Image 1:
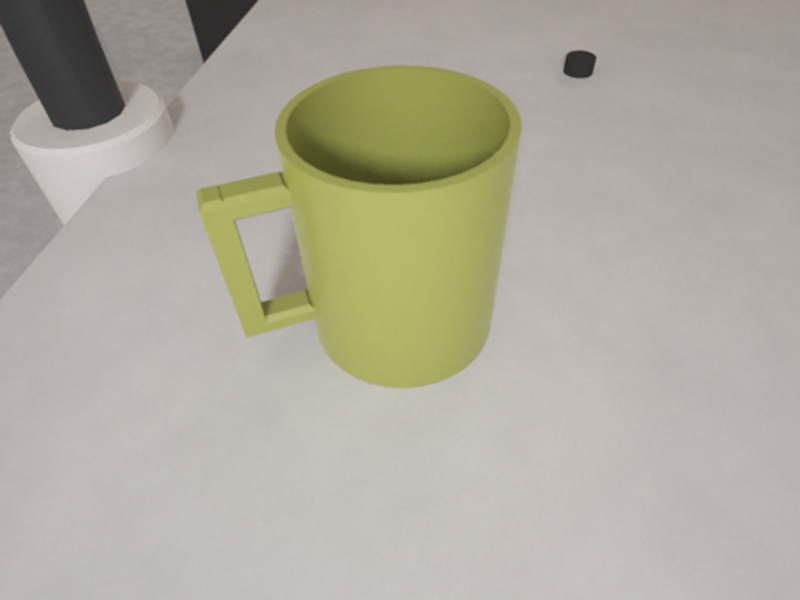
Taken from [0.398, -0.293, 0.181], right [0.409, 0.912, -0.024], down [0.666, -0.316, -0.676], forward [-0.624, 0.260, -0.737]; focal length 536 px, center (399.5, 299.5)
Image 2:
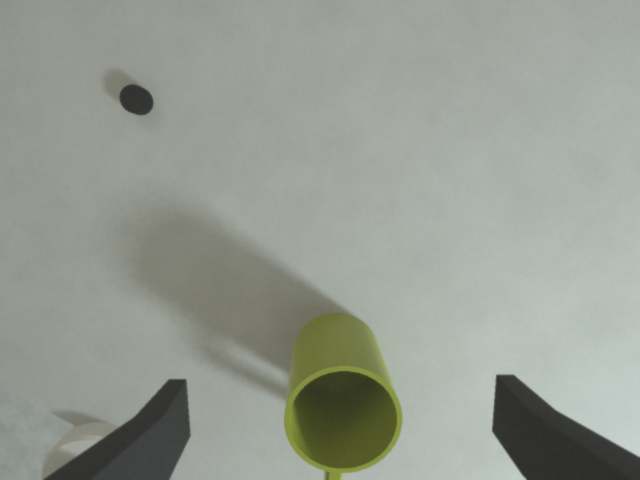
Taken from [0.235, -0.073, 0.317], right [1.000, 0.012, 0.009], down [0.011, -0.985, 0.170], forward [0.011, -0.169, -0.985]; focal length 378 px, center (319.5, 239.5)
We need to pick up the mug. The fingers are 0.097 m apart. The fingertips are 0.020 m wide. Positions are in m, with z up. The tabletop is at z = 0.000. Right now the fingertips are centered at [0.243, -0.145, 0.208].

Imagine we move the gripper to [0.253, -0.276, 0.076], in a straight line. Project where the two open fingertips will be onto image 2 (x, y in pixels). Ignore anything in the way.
[271, 461] and [406, 459]

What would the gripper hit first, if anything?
Nothing

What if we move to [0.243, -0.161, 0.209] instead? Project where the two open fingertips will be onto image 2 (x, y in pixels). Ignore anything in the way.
[190, 452] and [490, 448]

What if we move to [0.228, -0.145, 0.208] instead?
[141, 407] and [446, 402]
